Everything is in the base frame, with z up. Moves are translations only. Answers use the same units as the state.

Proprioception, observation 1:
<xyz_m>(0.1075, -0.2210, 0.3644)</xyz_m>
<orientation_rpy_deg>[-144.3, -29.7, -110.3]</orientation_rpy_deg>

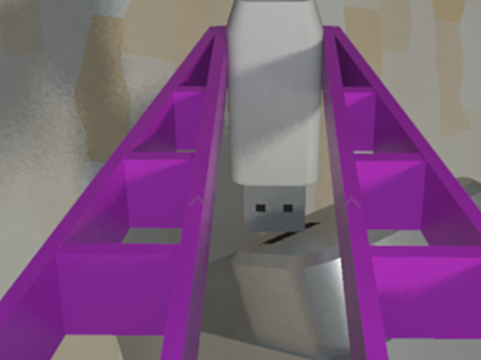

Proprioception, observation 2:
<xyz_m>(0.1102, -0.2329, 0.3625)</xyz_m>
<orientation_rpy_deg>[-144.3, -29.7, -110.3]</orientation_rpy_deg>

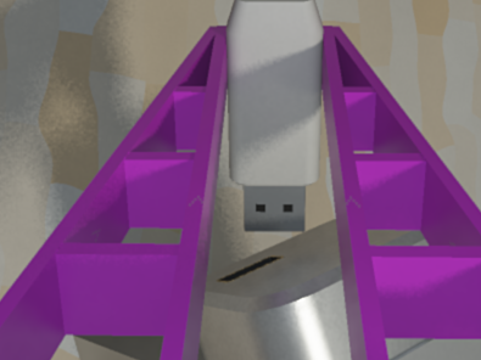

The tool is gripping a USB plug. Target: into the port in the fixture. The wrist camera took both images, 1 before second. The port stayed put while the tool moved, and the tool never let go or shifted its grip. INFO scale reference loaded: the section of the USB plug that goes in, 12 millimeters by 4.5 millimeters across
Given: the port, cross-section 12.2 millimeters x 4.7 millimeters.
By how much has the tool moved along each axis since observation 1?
(0.0027, -0.0119, -0.0019)
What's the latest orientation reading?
[-144.3, -29.7, -110.3]
